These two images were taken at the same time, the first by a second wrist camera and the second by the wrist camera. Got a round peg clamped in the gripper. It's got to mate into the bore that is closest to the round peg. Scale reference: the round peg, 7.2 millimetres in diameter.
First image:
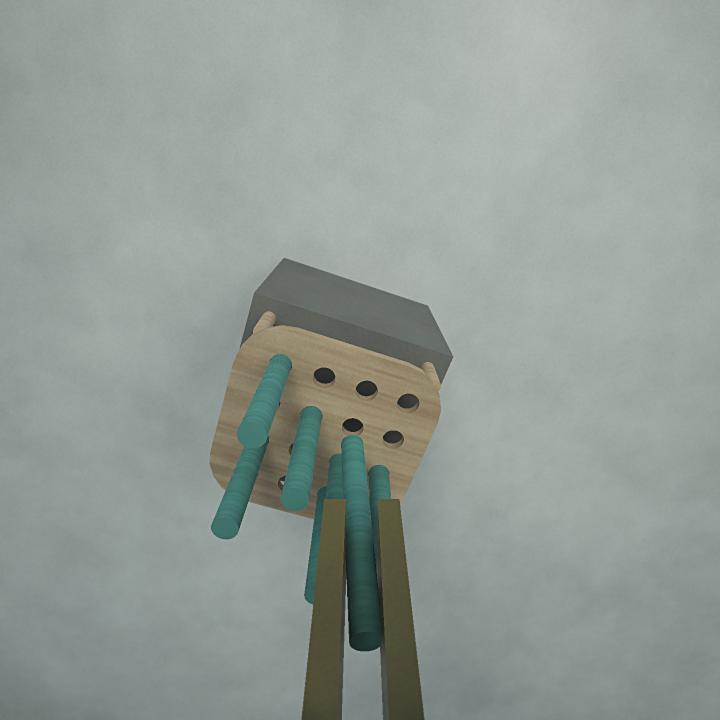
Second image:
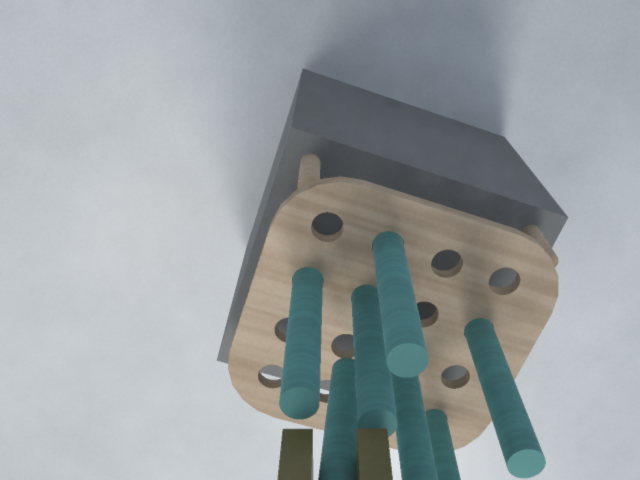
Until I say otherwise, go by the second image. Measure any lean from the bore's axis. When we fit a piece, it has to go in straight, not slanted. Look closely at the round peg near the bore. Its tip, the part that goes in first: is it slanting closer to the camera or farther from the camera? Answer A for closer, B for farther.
B
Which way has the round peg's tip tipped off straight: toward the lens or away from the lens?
Away from the lens, by 8°.
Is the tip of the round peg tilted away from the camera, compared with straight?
Yes
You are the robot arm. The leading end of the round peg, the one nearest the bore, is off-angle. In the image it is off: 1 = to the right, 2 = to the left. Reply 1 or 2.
1
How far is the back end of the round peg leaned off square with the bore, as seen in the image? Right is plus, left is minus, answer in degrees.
-3°
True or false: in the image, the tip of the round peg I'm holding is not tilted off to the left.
True
